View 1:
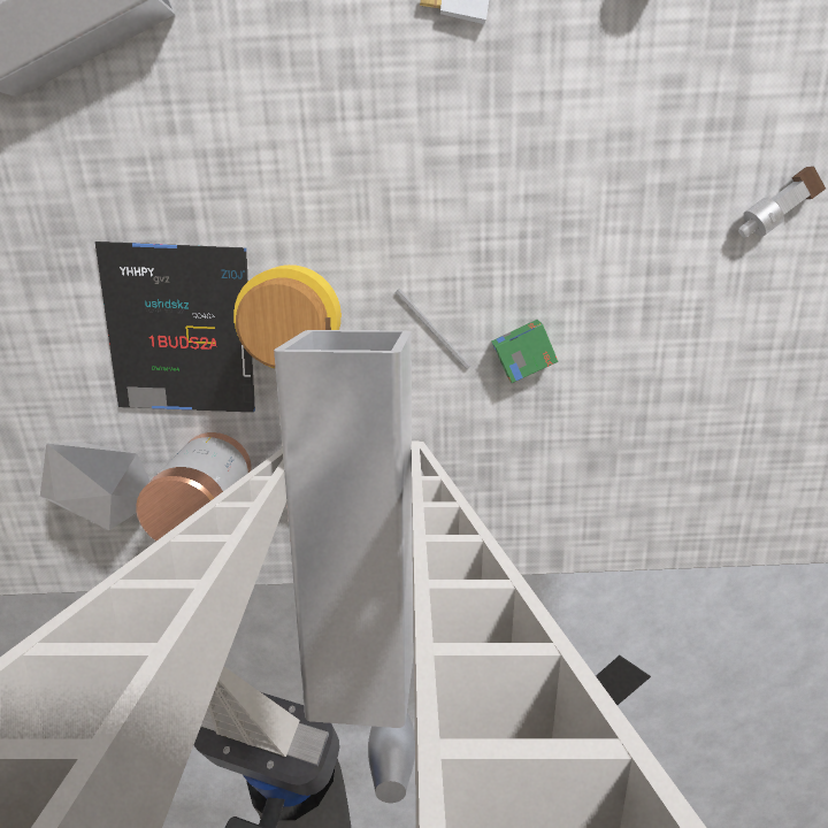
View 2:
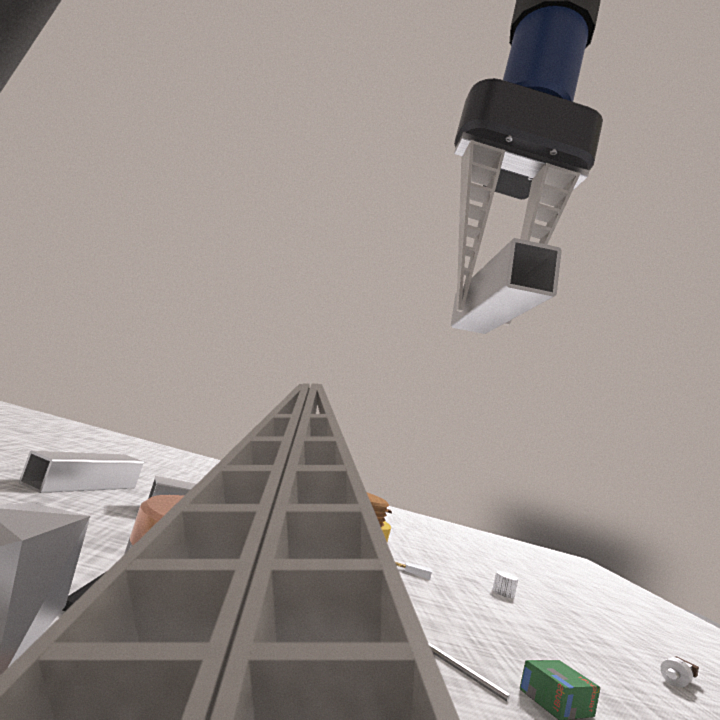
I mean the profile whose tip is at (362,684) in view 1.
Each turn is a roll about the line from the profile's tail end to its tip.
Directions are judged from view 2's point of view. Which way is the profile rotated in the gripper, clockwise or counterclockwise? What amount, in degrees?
5° counterclockwise
